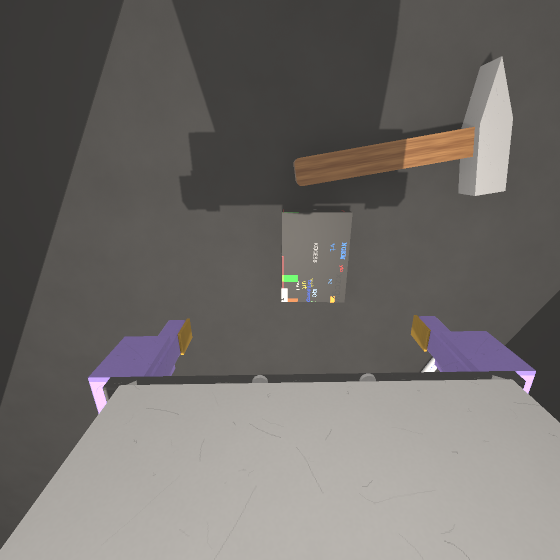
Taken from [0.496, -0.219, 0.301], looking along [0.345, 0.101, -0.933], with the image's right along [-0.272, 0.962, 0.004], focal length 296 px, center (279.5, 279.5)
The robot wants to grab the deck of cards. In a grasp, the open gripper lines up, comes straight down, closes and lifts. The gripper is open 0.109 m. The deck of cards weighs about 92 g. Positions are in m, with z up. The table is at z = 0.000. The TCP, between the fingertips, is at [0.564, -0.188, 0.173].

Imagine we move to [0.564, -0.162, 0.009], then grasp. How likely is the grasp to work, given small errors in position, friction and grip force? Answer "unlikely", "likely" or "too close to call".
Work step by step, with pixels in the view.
Open fingertips: [261, 251] and [368, 250]
Their height above the table: 0.009 m
Way in: clear.
The fingers overlap it by 0.010 m from their tips.
Width at the pads: 0.065 m
Once gripped, the pads press on it head-on.
Weight: about 92 g
Center of mass: [314, 257], 0.007 m horizontally from the middle of where it's gripped
The pads can hold that.
Answer: likely

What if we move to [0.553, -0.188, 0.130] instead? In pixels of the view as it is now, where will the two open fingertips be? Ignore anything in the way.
[213, 277] and [390, 274]

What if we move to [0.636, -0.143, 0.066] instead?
[257, 346] and [374, 344]
